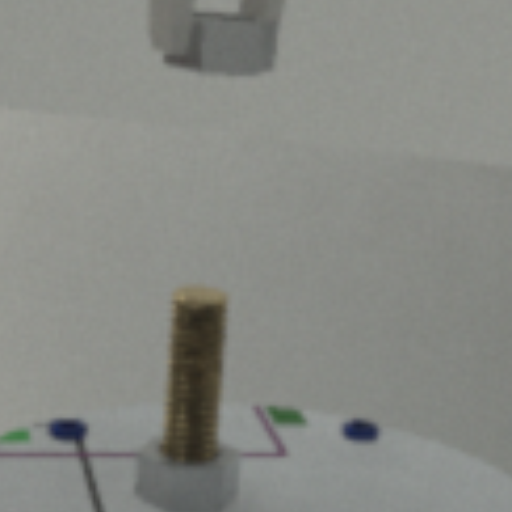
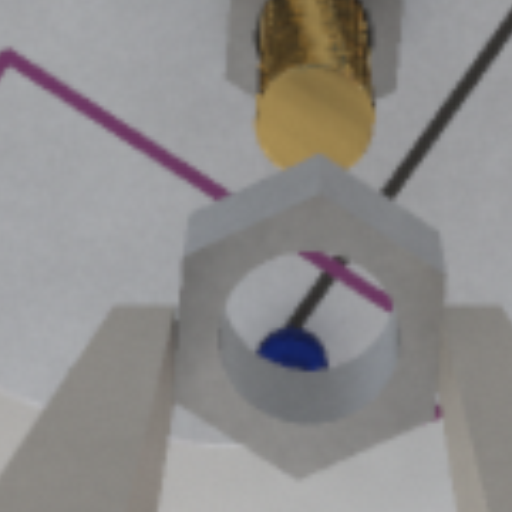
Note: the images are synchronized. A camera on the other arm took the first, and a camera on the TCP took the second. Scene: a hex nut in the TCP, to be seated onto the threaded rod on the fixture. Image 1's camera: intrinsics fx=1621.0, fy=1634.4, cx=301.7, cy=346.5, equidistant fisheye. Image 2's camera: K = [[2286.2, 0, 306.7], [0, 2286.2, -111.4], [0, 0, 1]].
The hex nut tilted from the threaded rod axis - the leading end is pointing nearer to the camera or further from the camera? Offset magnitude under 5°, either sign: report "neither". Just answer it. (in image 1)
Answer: neither
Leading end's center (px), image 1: (219, 68)
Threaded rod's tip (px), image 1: (200, 293)
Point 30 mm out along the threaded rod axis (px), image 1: (217, 71)
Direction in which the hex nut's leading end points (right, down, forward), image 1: [-0.09, 0.95, 0.29]
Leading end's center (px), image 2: (309, 289)
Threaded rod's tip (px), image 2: (315, 122)
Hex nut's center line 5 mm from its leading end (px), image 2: (309, 325)
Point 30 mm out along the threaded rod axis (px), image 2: (317, 286)
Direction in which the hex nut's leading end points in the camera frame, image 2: [0.00, -0.18, 0.98]
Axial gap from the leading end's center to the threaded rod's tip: 0.0303 m
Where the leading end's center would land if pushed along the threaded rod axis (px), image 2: (308, 122)
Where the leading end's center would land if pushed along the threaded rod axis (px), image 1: (202, 292)
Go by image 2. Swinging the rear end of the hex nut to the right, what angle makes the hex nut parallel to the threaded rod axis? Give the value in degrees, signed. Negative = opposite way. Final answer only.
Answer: 0
